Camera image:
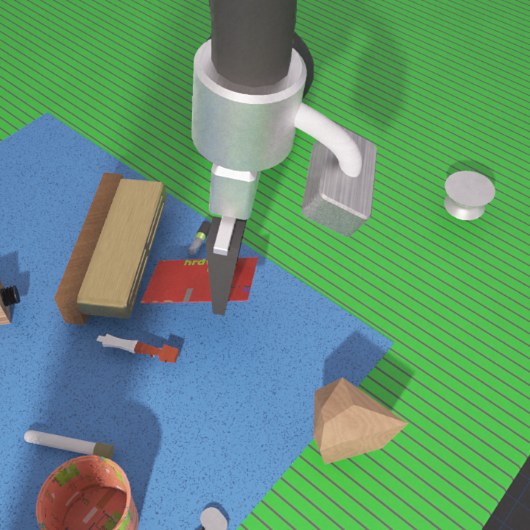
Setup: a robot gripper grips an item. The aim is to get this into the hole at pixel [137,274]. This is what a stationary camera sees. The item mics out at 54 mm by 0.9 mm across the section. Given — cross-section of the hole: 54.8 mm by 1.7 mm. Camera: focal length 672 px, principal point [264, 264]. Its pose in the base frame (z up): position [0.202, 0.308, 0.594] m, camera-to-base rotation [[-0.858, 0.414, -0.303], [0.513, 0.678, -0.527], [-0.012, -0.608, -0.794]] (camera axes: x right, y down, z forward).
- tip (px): [150, 281]
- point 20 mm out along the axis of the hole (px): [161, 277]
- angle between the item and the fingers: 73°
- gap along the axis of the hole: 11.9 mm
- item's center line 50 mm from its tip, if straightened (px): [210, 287]
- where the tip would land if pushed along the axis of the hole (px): [135, 279]

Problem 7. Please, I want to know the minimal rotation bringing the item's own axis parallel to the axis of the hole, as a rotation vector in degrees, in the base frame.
[-6, -8, -2]

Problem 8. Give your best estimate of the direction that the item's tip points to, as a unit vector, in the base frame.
[0.79, -0.59, -0.17]

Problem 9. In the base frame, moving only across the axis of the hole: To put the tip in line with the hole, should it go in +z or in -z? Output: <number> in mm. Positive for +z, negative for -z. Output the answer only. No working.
0.1

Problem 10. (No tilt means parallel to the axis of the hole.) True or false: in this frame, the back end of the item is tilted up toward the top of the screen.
True

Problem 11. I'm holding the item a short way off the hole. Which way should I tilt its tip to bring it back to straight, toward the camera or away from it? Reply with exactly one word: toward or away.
toward

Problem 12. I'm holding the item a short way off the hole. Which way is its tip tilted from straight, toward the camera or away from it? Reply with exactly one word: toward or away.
away

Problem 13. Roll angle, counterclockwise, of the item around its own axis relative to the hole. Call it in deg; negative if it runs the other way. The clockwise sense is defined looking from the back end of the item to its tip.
-15

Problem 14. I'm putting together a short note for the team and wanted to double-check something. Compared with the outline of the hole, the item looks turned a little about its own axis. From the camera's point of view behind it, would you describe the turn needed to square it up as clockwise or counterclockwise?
Counterclockwise

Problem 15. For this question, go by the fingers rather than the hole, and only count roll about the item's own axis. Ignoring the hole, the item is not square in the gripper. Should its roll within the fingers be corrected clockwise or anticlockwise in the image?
Anticlockwise

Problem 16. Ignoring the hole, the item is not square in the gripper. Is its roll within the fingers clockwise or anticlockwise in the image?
Clockwise

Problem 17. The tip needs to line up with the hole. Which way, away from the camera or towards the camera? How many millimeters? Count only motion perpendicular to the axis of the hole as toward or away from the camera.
Hard to tell from this view: probably between 1.0 mm towards and 12.0 mm away. A closer look or another angle would help.

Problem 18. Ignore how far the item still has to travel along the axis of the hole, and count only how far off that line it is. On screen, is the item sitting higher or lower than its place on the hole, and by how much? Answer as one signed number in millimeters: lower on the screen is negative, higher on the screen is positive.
-4.1 mm
